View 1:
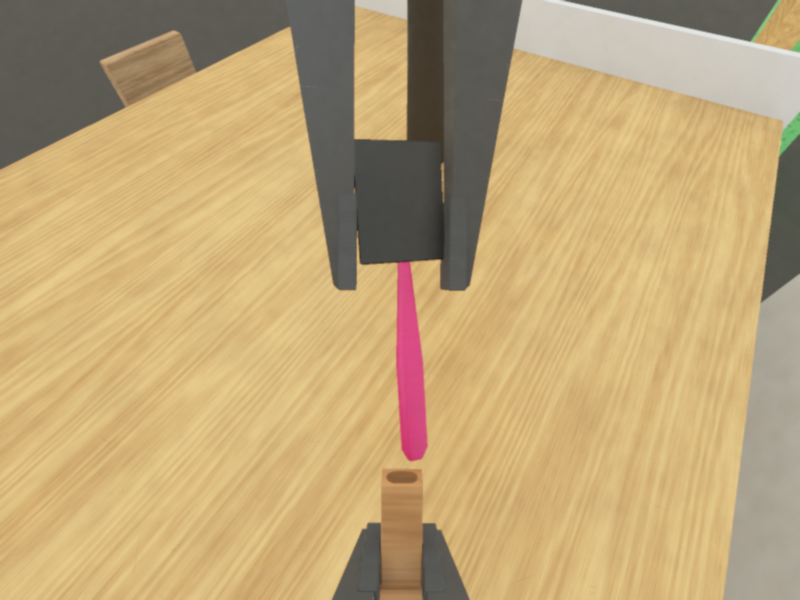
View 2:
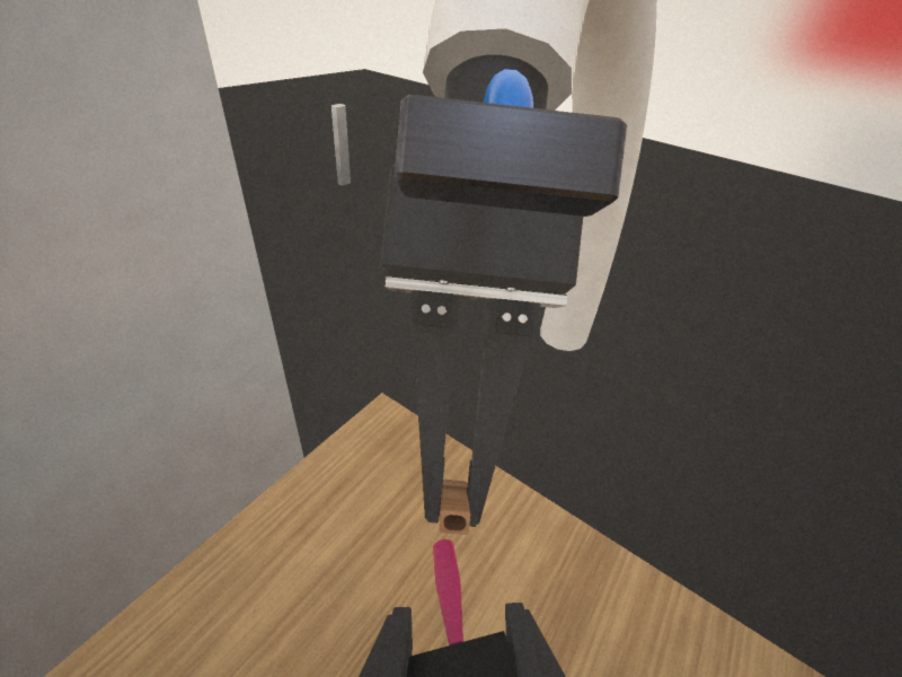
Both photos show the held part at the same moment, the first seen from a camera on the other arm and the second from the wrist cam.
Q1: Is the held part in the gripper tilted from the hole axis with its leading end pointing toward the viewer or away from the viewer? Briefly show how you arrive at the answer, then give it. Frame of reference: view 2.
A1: Leading end at x=442, y=543
50 mm back along its center line: x=451, y=607
If it were straight, that would be at x=442, y=603
The difference has a component of 4.1 px away from the viewer
At about 2.98 px/mm, that's 4.1 / 2.98 = 1.4 mm
Its back end leans asin(1.4 / 50) = 2° that way, so its leading end points toward the viewer
Final answer: Toward
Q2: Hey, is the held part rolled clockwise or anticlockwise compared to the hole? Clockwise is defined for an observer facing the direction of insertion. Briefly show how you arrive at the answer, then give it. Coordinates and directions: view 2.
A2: Across its leading end, its midline runs from x=436, y=544 to x=448, y=541
Matched to the hole, that would run from x=436, y=542 to x=449, y=543
So it's rolled about 18° anticlockwise
Final answer: Anticlockwise
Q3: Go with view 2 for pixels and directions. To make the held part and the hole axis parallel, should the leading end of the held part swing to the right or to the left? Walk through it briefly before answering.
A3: Leading end at x=442, y=543
50 mm back along its center line: x=451, y=607
If it were straight, that would be at x=442, y=603
The difference has a component of 9.1 px to the right
At about 2.88 px/mm, that's 9.1 / 2.88 = 3.2 mm
Its back end leans asin(3.2 / 50) = 4° that way, so its leading end points to the left
Final answer: Right
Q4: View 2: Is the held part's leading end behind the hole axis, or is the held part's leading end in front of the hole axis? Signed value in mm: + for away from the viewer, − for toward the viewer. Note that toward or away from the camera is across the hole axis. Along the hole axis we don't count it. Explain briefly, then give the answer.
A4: View 2: leading end at x=442, y=543, hole at x=454, y=522
View 1: leading end at x=415, y=457, hole at x=402, y=477
Let g be the gap along the axis, d the offset away from view 2's camera, and s the offset to the right in view 2
s ≈ -5.8 mm
In view 2 it looks 8.3 mm out along the axis: 0.34 g + 0.94 d + 0.04 s = 8.3
In view 1 it looks 6.3 mm out along the axis: 0.84 g + 0.53 d - 0.07 s = 6.3
Solving: g = 1.7 mm, d = 8.5 mm
Final answer: 8.5
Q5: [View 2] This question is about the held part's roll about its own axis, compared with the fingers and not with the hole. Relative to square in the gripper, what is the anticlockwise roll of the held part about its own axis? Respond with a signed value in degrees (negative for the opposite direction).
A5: 10
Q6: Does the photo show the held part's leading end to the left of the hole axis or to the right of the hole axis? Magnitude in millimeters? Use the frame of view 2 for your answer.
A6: Left, 5.8 mm
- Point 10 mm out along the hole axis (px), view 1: x=402, y=449
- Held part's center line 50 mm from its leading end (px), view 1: x=407, y=320
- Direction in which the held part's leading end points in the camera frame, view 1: [0.06, 0.99, 0.11]
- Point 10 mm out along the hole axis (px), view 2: x=455, y=531
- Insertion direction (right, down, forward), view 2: [-0.02, 0.06, 1.00]
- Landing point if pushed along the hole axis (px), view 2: x=442, y=541
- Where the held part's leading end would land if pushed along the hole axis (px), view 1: x=415, y=462
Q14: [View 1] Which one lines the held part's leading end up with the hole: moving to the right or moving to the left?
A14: Left
